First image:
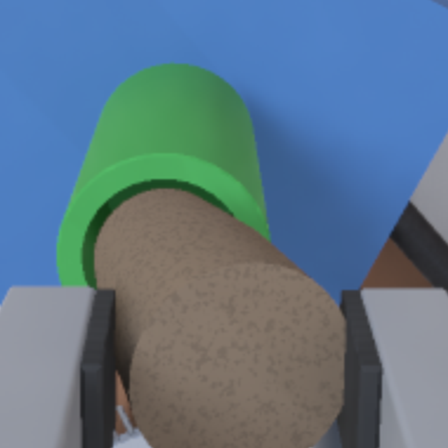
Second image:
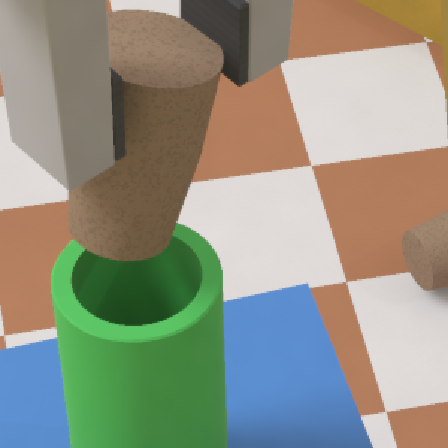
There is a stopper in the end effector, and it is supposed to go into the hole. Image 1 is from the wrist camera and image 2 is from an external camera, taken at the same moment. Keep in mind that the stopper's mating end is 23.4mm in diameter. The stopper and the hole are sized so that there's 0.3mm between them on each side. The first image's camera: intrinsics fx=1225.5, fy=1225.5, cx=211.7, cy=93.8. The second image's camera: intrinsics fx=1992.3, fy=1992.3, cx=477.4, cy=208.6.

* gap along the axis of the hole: 10 mm

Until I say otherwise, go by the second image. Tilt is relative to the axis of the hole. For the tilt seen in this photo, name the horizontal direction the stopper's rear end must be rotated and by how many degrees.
Left, 11.6°

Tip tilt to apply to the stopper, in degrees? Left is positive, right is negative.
-11.6°
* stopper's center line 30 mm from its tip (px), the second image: [143, 92]
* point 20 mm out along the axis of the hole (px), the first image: [159, 311]

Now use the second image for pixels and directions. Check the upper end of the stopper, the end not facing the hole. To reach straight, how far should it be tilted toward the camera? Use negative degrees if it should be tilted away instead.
9.3°

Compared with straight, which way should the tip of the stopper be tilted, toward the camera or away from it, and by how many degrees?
Away from the camera, 9.3°
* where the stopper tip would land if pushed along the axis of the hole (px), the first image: [164, 231]
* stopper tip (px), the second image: [119, 229]
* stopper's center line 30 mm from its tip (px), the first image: [220, 340]

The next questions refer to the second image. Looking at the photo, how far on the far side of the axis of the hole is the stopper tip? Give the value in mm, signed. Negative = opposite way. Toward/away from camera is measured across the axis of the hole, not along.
3

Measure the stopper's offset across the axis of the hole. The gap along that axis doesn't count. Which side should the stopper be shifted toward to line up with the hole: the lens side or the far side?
the lens side
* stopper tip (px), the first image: [161, 254]
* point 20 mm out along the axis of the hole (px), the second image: [131, 200]
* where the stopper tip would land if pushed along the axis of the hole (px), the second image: [122, 264]
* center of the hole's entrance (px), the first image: [164, 258]
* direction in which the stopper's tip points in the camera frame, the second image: [-0.24, 0.80, 0.55]
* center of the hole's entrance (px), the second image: [136, 276]
